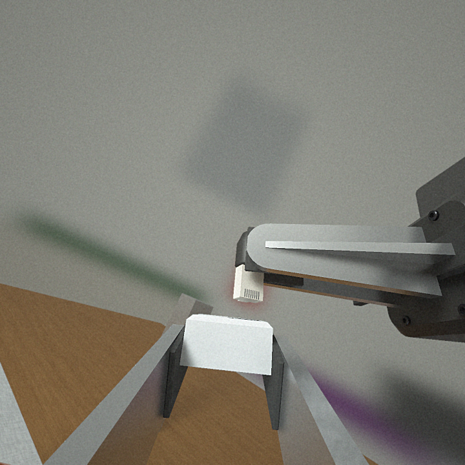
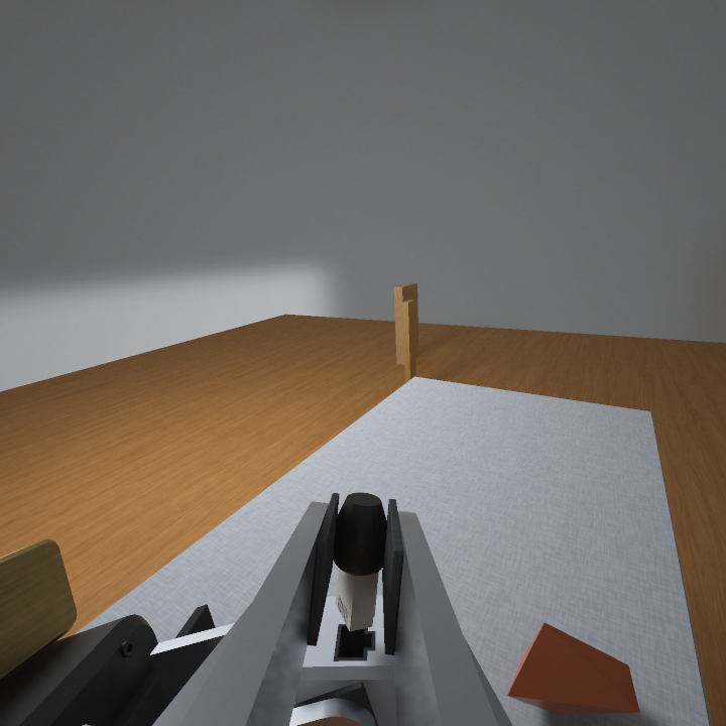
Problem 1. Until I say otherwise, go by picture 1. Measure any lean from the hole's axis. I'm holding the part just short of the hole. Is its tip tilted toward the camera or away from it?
Toward the camera.
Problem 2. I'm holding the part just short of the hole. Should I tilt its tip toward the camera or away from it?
Away from the camera.
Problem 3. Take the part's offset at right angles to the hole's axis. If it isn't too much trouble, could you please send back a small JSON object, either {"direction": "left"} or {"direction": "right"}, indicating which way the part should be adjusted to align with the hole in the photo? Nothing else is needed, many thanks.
{"direction": "left"}
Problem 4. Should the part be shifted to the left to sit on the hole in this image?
Yes
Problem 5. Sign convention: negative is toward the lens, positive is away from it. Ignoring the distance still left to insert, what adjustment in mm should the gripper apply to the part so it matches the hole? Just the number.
-0.8
